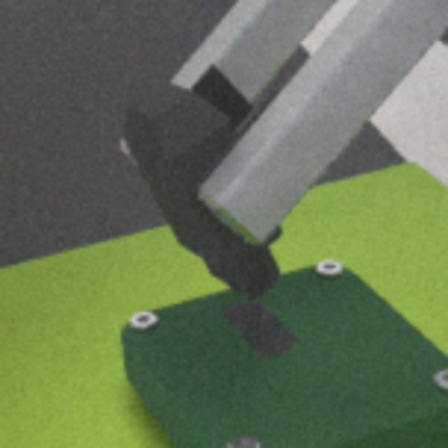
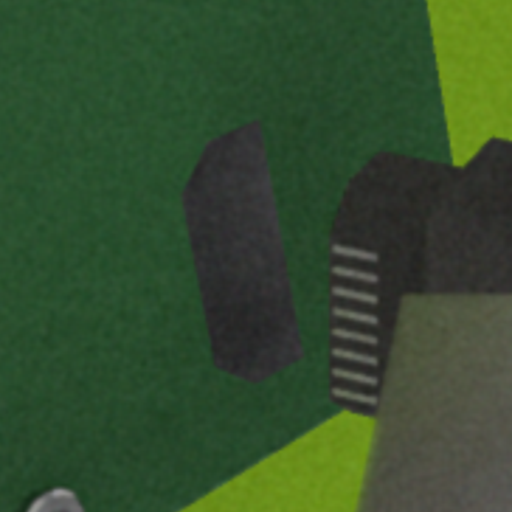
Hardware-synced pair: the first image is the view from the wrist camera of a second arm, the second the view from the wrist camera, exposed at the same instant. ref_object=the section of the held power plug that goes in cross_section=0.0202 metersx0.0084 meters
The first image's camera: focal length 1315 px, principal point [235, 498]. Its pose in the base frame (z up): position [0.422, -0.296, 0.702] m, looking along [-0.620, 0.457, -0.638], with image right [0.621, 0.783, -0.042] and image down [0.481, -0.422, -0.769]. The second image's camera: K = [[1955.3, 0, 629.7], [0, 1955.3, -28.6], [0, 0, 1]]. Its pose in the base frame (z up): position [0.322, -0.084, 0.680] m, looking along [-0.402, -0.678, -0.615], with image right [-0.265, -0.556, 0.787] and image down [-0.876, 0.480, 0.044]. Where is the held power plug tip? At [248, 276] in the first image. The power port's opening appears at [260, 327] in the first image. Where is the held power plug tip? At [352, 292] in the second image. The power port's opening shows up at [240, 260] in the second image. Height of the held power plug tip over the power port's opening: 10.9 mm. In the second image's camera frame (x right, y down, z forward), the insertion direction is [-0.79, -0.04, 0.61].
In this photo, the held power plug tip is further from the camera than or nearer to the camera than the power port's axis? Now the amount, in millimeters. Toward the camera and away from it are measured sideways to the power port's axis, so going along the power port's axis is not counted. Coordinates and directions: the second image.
Further, 1.9 mm

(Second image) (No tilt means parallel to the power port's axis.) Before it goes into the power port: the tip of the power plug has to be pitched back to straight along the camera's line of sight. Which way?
Away from the lens

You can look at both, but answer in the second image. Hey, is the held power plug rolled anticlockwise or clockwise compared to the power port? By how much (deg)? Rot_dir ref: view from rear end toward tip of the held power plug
Anticlockwise, 1°
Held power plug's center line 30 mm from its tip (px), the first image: [179, 139]
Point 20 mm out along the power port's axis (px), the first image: [256, 235]
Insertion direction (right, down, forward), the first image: [0.04, 0.77, 0.64]
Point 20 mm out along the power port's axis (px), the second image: [424, 297]
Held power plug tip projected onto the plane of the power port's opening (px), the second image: [256, 272]
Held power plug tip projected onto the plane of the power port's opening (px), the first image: [250, 325]
